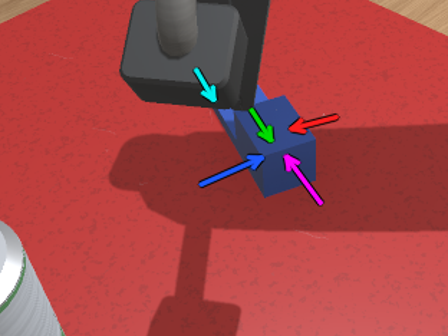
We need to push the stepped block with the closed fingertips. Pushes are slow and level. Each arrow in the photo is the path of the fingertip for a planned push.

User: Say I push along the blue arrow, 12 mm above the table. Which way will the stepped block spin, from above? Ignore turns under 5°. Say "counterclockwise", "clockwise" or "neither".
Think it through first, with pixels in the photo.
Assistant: The push goes from (201, 184) to (261, 157).
In the photo, it goes mostly right.
The center of mass is at (266, 135).
The push's line passes below the center of mass.
Pushing right, below the center of mass, turns it counterclockwise.
Answer: counterclockwise
